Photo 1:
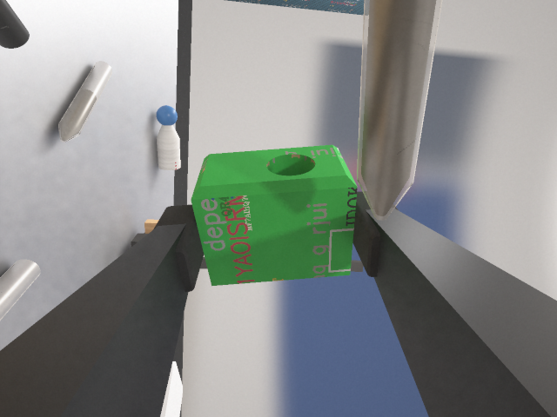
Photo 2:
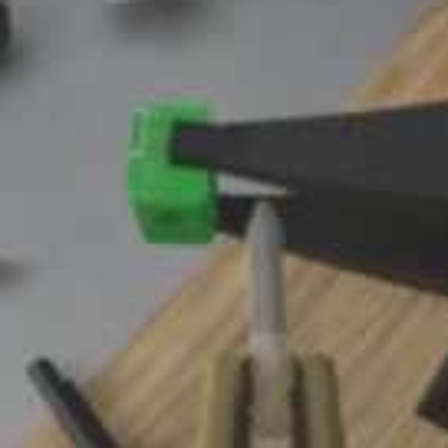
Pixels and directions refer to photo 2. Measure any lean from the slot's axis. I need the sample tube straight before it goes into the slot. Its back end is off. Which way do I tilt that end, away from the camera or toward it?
Toward the camera.
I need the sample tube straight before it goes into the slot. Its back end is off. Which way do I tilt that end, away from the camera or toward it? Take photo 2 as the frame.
Toward the camera.
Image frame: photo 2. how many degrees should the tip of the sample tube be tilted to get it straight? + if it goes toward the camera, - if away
-2.3°
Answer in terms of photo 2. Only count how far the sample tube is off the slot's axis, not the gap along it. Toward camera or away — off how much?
16 mm toward the camera.
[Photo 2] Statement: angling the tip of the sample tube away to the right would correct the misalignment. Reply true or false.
true
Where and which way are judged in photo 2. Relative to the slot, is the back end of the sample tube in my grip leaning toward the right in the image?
Yes
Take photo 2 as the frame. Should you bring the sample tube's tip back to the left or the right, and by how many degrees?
The right, 2.5°
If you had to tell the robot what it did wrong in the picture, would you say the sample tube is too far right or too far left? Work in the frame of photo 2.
I'd say it's too far right.
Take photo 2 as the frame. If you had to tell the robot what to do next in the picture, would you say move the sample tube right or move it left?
I'd say move it left.
